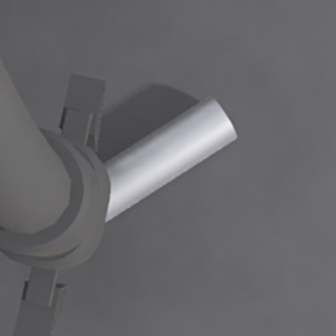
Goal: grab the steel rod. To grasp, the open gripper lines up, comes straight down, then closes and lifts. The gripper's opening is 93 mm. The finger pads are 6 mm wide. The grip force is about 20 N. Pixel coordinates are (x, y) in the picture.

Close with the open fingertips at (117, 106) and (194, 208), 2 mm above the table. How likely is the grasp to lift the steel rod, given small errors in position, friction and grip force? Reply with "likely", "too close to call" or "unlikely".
likely
